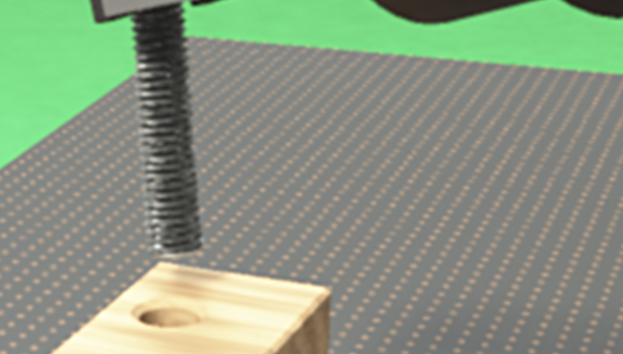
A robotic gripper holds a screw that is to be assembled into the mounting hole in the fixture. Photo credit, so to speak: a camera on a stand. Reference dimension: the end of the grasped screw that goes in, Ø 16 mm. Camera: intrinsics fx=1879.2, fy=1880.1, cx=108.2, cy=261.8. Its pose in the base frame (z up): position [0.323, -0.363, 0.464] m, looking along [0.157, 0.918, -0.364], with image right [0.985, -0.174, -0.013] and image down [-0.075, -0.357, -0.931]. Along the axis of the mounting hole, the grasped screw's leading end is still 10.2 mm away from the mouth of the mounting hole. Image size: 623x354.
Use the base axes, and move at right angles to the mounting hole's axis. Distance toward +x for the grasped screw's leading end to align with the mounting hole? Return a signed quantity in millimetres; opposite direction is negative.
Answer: -6
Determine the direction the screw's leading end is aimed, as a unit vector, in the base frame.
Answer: [0.05, -0.14, -0.99]
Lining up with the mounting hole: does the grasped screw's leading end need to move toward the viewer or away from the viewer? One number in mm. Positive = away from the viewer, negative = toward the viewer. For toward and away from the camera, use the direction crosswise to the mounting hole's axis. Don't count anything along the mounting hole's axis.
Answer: -19
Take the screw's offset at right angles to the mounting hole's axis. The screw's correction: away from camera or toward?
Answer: Toward the camera.
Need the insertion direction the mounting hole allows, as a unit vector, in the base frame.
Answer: [0.00, 0.00, -1.00]
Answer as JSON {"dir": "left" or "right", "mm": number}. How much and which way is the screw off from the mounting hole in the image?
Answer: {"dir": "right", "mm": 2}
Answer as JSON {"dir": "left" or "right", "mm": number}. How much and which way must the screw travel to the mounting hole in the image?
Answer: {"dir": "left", "mm": 2}
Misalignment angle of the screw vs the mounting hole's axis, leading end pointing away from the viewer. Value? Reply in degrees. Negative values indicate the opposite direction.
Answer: -8
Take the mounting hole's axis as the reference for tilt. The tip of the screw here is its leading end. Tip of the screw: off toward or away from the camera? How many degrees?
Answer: Toward, 8°
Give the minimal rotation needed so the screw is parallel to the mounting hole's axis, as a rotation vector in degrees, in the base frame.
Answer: [8, 3, 0]
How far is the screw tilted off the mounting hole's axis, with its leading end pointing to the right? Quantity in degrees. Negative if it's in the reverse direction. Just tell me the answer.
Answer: +4
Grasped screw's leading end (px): [176, 252]
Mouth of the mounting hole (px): [169, 312]
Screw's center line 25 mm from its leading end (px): [169, 164]
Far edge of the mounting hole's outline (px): [169, 300]
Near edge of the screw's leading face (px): [176, 258]
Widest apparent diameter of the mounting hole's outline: 63 px
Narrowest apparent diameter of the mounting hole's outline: 24 px
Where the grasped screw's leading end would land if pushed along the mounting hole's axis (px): [176, 286]
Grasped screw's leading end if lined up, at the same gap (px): [169, 277]
